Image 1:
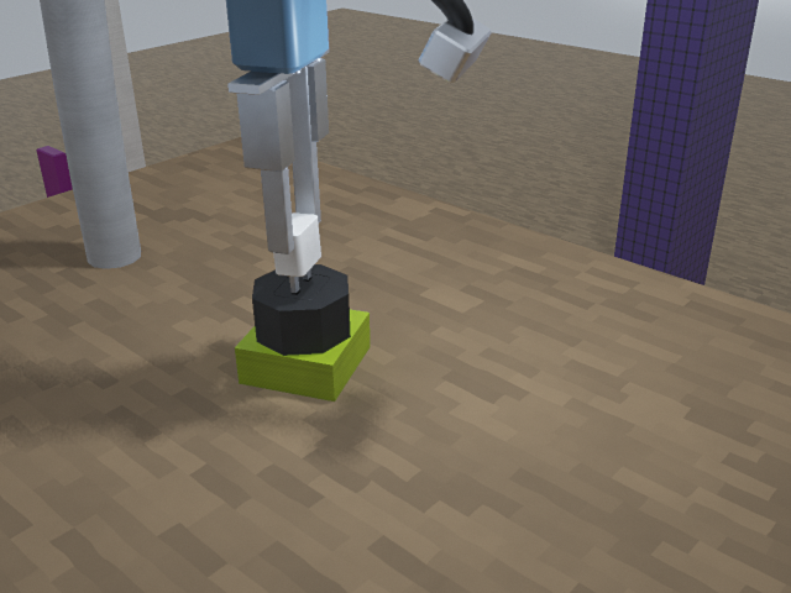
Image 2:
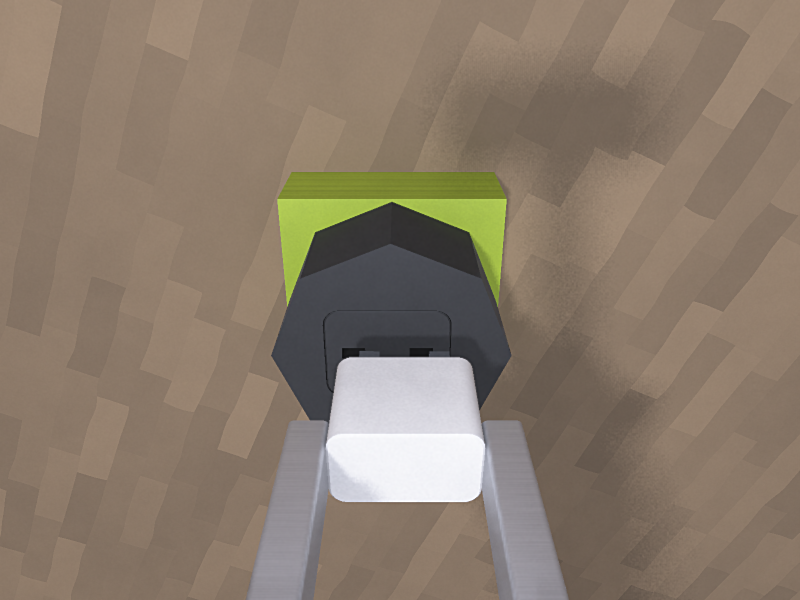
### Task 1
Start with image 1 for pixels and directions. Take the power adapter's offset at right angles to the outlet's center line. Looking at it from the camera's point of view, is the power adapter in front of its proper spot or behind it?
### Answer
front
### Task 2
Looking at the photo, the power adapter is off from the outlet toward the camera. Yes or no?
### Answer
Yes
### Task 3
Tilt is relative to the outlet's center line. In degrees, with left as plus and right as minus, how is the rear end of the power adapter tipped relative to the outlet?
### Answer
+2°
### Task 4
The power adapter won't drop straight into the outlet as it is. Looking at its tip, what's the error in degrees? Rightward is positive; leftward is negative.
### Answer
+2°
